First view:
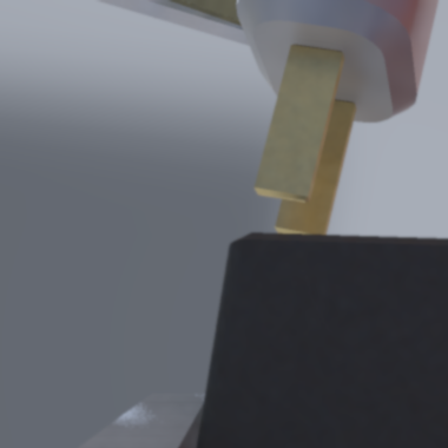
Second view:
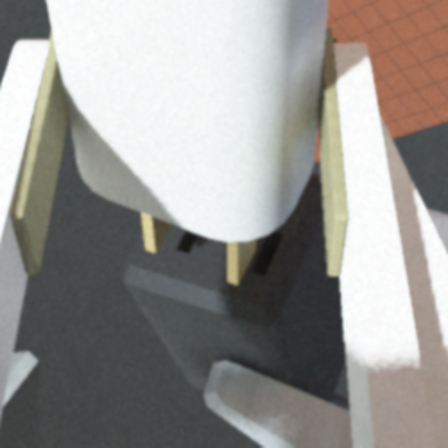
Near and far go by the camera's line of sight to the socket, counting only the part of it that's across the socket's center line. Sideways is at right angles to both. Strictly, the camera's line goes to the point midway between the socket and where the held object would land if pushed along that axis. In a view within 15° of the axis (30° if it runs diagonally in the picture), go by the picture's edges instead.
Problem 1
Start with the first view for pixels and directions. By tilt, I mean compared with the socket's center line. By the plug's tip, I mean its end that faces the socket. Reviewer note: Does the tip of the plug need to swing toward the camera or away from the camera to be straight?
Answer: The tip needs to swing 12° toward the camera.

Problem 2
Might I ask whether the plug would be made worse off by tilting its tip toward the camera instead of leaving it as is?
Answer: No

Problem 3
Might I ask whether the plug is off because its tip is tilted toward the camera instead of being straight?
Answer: No

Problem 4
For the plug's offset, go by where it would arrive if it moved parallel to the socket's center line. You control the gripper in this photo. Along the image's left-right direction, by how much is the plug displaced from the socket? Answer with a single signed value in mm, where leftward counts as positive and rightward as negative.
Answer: +6 mm

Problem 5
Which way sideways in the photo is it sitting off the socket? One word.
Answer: left

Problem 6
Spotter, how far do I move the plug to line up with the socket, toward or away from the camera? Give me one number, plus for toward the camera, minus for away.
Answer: +1 mm

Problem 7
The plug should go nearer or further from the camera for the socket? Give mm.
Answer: Nearer, 1 mm.

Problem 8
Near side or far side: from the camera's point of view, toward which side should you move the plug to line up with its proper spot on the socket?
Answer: Near side

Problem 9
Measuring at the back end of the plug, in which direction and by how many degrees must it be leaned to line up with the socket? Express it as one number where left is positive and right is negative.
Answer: +6°

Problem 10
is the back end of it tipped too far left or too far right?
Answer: right
